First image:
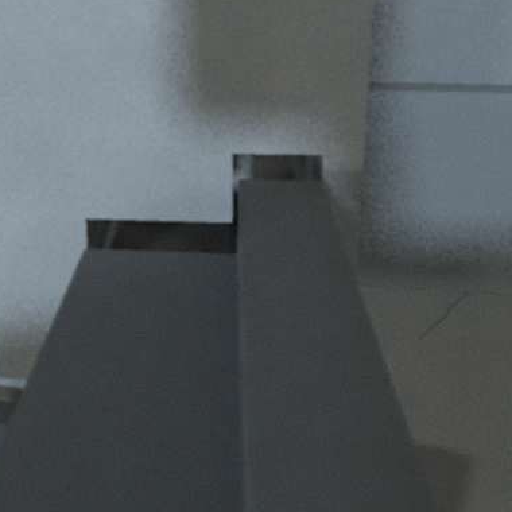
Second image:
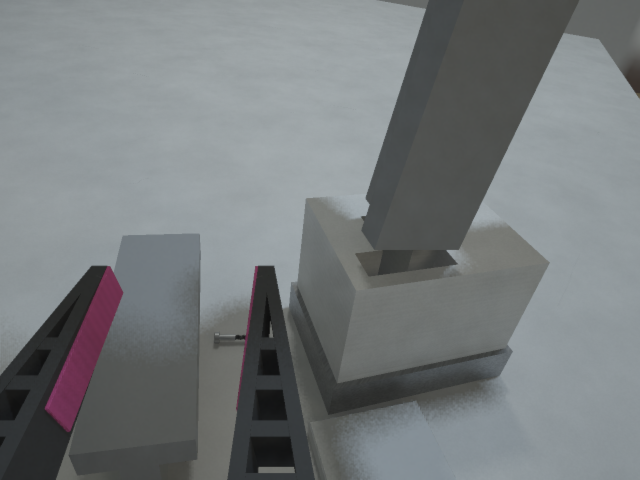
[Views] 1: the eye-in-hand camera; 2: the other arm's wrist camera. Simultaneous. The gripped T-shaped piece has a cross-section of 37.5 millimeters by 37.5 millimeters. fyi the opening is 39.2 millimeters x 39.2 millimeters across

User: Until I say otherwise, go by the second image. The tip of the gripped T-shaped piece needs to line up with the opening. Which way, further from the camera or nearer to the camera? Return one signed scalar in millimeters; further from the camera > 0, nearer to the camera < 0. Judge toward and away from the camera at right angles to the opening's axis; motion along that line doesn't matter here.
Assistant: 0.3

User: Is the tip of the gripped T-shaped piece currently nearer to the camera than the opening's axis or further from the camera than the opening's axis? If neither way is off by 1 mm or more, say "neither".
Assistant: neither

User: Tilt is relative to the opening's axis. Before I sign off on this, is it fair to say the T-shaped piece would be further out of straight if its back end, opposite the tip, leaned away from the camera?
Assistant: Yes

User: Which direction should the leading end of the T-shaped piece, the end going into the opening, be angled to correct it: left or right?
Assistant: right

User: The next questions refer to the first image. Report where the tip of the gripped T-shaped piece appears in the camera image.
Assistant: [199, 288]

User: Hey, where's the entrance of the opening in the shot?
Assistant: [199, 258]

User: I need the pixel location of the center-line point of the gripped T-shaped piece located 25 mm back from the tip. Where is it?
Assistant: [193, 359]

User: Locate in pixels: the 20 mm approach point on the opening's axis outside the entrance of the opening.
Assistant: [197, 321]

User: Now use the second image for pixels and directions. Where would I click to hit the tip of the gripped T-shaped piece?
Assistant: [396, 222]

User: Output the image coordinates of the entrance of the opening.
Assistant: [393, 240]

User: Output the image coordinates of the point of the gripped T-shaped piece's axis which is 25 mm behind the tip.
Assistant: [417, 166]

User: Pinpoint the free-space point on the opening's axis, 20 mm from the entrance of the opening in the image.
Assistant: [403, 199]

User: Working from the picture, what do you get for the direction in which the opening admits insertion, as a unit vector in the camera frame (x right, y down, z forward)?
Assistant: [-0.11, 0.80, 0.59]

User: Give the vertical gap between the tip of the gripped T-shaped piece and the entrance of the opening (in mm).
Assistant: 9.1 mm

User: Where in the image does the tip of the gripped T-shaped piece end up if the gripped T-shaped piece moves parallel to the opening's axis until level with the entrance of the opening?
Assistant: [392, 240]

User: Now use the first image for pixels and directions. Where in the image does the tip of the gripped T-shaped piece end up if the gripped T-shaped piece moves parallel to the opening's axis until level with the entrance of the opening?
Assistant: [199, 261]
